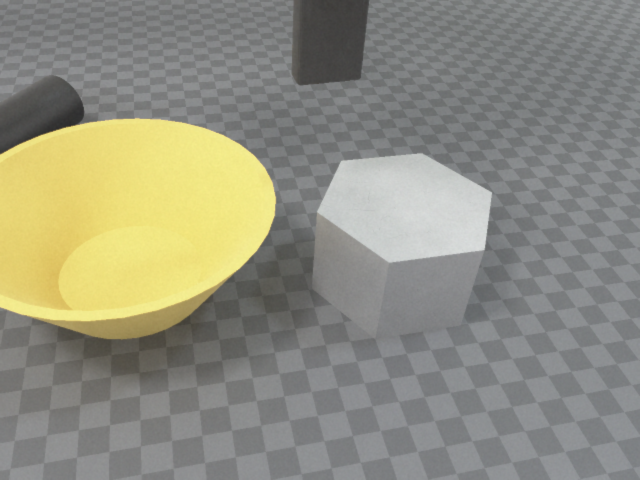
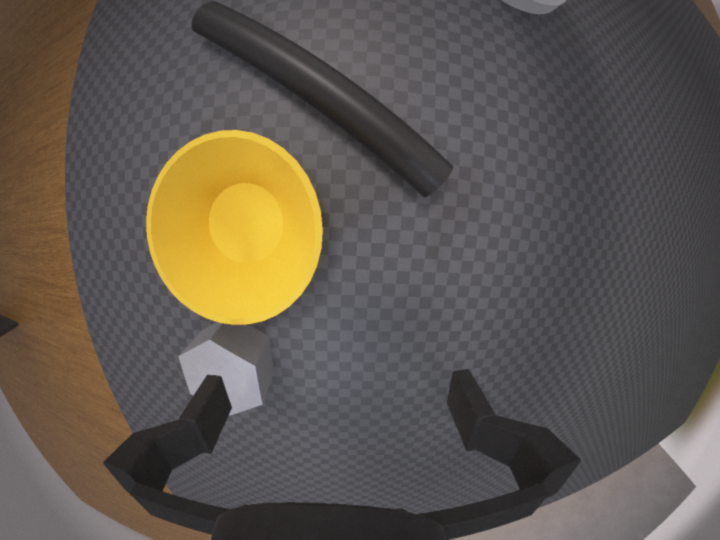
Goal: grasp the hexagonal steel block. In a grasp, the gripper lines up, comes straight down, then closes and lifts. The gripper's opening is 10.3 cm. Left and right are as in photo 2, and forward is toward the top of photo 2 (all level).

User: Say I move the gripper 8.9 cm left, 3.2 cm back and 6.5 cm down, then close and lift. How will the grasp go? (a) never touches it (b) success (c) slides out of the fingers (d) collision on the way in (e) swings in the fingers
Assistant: b

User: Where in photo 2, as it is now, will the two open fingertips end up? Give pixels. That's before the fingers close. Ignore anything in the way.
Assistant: (167, 358) and (287, 366)

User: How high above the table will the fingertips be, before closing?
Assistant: 0.8 cm

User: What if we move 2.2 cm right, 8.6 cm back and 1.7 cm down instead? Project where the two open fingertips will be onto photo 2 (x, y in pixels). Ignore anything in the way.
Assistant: (300, 469) and (450, 459)

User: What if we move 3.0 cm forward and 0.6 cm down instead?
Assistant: (217, 330) and (454, 324)
